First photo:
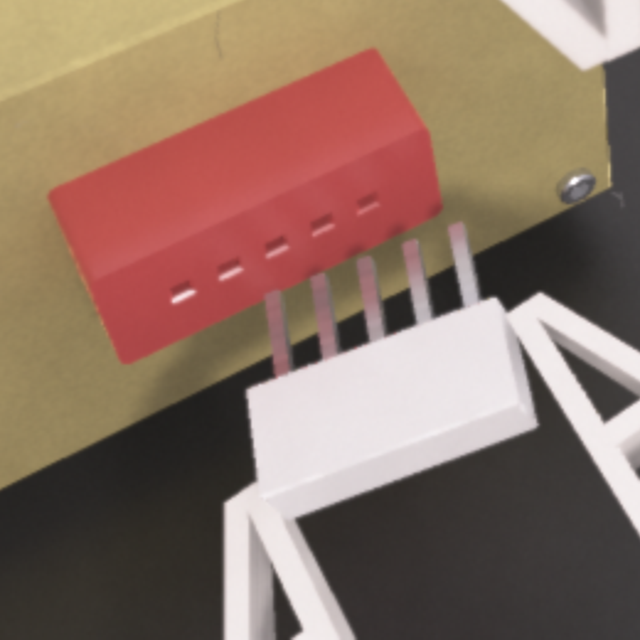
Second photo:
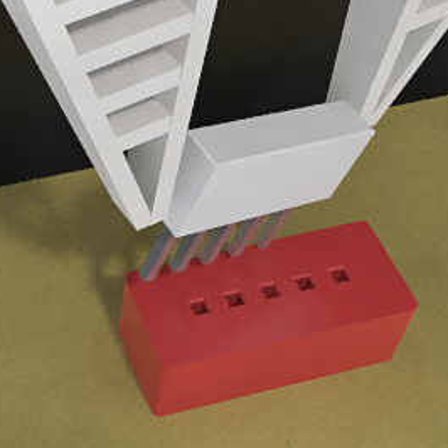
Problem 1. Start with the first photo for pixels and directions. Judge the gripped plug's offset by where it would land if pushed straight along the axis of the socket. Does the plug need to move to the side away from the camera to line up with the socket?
No
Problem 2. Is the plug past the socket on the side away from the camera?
Yes
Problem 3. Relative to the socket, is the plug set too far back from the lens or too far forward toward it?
Too far back from the lens, 6.0 mm.
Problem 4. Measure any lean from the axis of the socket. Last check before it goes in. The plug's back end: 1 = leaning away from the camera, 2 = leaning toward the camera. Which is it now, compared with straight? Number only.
2
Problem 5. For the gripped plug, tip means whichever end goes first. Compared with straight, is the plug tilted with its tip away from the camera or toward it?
It's tilted with its tip away from the camera.
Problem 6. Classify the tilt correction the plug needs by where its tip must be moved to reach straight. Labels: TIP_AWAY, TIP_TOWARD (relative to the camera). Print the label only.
TIP_TOWARD
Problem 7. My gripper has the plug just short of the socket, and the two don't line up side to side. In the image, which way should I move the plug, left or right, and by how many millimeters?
Left, 7.0 mm
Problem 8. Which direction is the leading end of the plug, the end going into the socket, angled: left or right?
right
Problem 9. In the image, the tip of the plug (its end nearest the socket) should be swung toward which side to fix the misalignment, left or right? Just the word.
left
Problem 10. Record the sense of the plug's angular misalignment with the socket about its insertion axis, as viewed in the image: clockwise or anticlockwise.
anticlockwise
